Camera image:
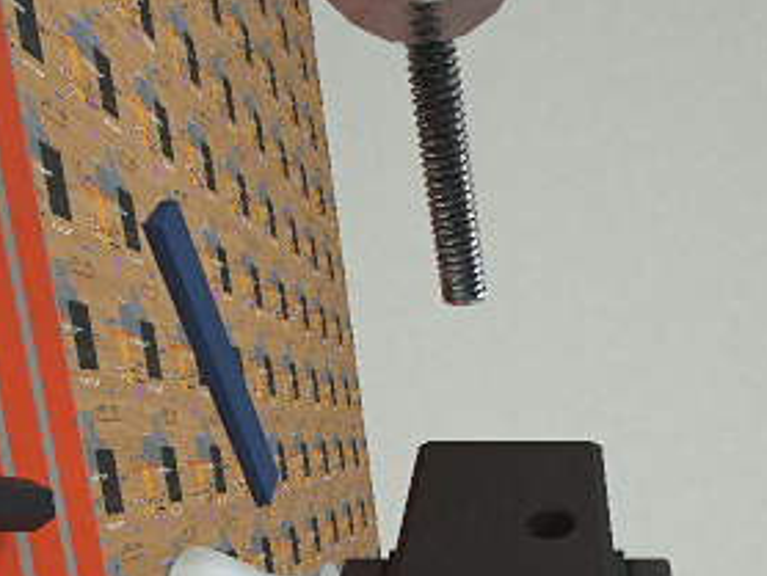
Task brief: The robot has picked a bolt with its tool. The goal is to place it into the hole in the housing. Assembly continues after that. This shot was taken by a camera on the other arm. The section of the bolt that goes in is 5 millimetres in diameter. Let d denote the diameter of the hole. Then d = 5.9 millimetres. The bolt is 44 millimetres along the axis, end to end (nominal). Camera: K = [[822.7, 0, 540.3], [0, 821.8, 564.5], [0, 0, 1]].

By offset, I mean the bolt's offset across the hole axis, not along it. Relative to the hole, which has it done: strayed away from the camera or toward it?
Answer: away
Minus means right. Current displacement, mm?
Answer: 8.9 mm
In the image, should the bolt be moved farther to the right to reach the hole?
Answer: Yes
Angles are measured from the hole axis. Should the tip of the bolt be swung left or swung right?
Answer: It should be swung left.
